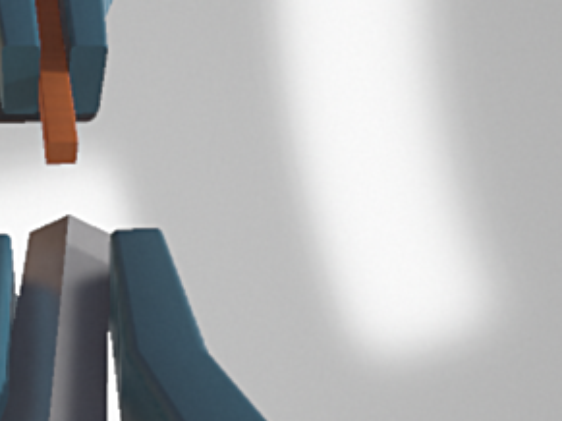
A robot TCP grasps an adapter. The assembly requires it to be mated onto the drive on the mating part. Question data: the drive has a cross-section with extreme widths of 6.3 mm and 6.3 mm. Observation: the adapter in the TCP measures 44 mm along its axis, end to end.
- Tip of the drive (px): (61, 153)
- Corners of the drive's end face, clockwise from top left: (46, 142), (78, 141), (76, 164), (45, 164)
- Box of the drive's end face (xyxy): [45, 141, 78, 164]
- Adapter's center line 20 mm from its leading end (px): (62, 338)
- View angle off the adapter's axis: 39°
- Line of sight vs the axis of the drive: 46°
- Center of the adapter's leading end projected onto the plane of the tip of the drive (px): (54, 123)
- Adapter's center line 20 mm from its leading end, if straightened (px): (83, 358)
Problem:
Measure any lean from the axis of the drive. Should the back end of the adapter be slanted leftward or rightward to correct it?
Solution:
It should be slanted rightward.
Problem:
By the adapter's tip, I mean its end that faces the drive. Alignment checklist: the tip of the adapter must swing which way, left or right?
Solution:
left
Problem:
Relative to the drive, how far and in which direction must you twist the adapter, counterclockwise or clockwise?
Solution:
Twist it 5° clockwise.
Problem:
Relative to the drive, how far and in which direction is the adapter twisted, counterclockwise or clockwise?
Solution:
It's twisted 5° counterclockwise.
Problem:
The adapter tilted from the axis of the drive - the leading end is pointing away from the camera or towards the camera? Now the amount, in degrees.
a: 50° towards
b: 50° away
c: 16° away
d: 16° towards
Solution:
c
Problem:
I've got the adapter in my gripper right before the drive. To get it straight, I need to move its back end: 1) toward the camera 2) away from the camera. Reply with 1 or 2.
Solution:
2
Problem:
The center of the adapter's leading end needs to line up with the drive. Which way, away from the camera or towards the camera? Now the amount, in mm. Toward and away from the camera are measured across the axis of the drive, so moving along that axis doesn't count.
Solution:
8.2 mm away
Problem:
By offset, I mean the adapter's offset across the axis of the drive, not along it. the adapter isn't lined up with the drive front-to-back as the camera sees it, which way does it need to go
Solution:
back, away from the camera
